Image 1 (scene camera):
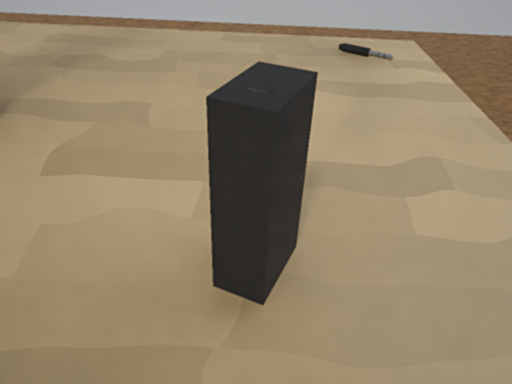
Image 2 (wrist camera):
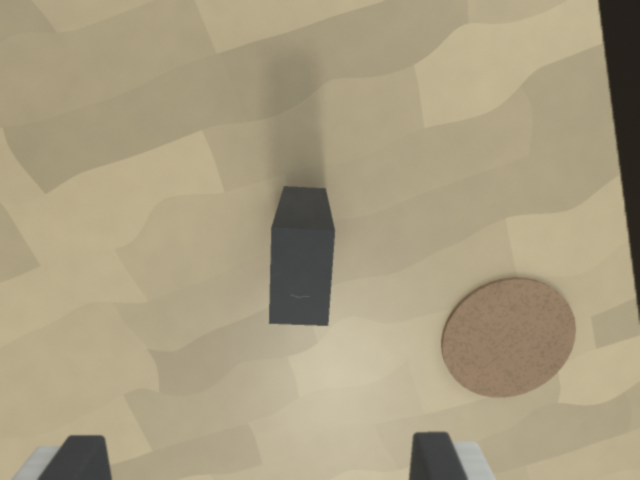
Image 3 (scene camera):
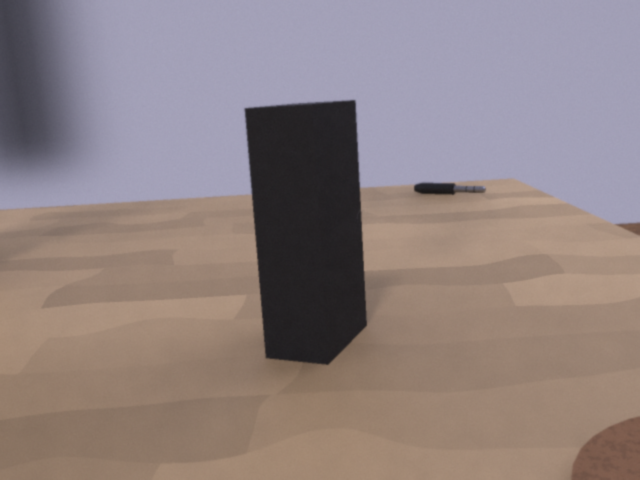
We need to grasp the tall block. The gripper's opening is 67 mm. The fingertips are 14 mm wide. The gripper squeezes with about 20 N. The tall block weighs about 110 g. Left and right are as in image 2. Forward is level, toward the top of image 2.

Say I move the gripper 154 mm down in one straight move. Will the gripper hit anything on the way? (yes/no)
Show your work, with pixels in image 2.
Path of the gripper's tip: (261, 463) to (289, 247)
Height above the table: 193 mm to 39 mm
Nothing is in the way.
Answer: no

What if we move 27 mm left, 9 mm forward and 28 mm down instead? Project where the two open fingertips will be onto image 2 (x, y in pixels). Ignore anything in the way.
(53, 360) and (294, 359)

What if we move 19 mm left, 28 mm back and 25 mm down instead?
(97, 473) and (322, 471)

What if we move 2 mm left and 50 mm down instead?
(170, 345) and (370, 344)

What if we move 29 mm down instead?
(155, 384) and (386, 383)
